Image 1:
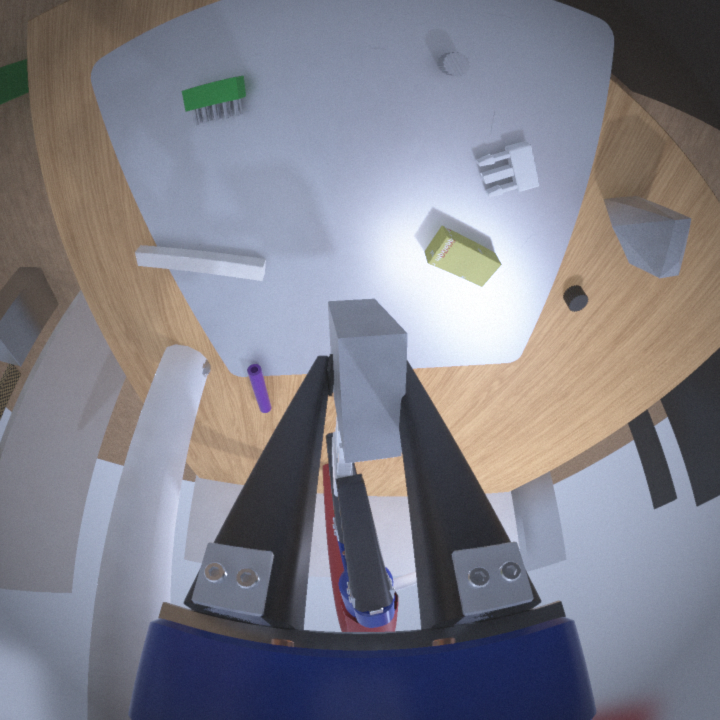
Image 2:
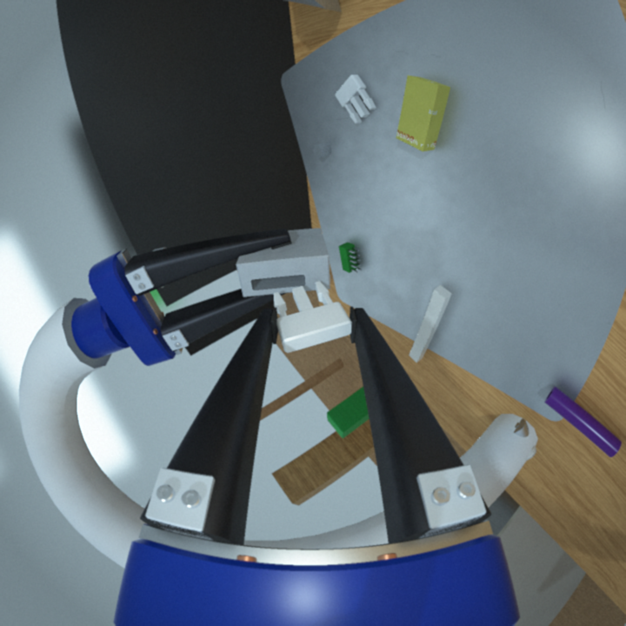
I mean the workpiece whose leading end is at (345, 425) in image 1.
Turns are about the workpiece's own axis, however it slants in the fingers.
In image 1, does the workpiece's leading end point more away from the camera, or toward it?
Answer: toward
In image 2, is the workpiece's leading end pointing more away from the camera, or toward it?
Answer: away
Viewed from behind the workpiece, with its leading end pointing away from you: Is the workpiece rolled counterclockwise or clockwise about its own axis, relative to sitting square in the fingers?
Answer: counterclockwise
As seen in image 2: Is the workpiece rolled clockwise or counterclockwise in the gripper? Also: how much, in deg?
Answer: counterclockwise, 5.8°
